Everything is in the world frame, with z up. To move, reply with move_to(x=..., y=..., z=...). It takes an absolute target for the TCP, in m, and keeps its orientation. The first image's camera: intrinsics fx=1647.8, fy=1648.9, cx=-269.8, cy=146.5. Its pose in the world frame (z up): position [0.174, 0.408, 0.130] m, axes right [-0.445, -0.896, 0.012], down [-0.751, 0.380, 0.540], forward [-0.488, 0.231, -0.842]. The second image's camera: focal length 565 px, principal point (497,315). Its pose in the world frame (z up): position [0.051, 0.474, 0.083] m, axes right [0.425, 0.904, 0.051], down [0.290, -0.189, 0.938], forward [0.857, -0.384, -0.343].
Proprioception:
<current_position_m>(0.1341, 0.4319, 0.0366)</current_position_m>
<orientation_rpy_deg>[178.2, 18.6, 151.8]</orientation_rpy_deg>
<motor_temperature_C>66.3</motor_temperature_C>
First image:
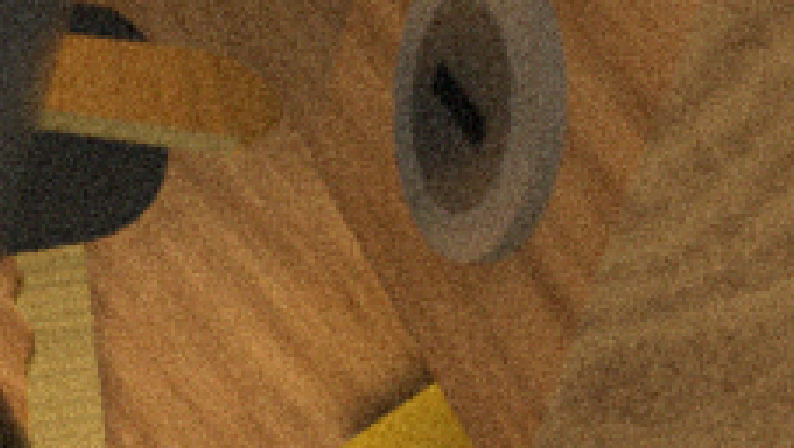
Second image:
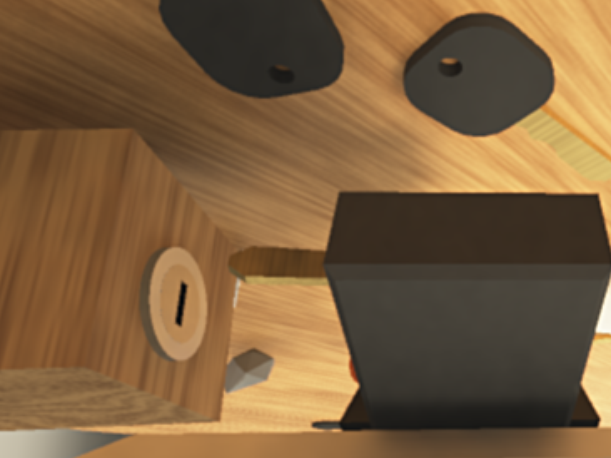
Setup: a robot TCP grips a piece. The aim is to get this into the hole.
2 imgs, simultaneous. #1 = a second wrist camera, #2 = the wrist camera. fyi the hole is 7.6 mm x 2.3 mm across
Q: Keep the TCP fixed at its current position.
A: move_to(x=0.1341, y=0.4319, z=0.0366)
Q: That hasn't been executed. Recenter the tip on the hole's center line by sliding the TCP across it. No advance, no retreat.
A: move_to(x=0.1375, y=0.4301, z=0.0419)
